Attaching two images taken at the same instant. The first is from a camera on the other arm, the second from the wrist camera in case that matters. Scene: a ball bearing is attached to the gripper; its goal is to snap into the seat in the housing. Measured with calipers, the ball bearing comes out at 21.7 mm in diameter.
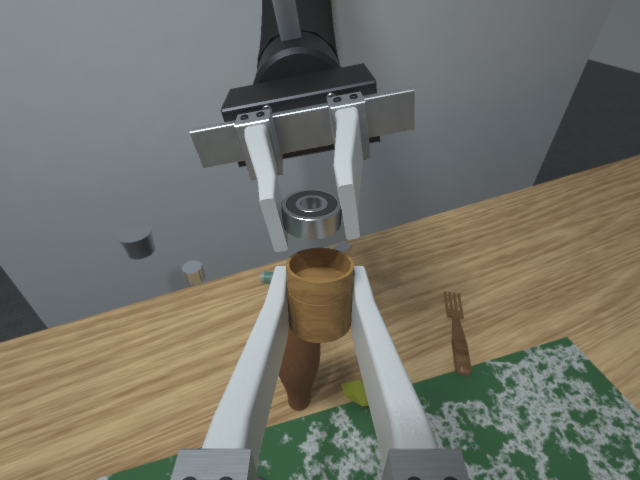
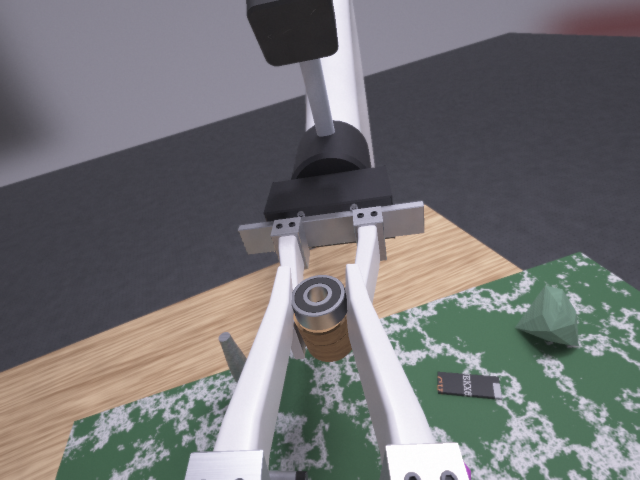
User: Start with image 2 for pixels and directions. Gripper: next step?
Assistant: Swing the ball bearing's rear end 3° left and 9° closer to the camera, pivoting on its leading end. Shift the ball bearing 1 mm left and 8 mm farther from the camera. Then push it straight in.
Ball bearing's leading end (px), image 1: (311, 222)
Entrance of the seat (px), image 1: (319, 263)
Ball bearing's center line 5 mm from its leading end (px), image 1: (311, 210)
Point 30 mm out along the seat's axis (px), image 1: (319, 186)
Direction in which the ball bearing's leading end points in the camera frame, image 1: [0.00, 0.80, 0.59]
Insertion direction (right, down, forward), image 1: [0.00, 0.89, 0.46]
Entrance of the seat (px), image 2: (320, 309)
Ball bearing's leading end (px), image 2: (321, 308)
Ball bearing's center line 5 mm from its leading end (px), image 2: (319, 299)
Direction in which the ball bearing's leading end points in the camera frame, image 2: [0.18, 0.77, 0.61]
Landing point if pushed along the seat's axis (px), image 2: (327, 324)
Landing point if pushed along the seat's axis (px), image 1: (312, 253)
